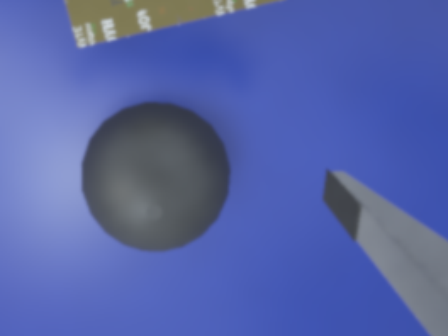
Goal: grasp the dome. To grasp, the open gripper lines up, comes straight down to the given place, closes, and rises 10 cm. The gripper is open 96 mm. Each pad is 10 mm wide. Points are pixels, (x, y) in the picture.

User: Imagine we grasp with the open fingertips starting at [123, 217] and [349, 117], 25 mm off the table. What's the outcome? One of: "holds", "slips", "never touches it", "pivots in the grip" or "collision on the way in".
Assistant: collision on the way in
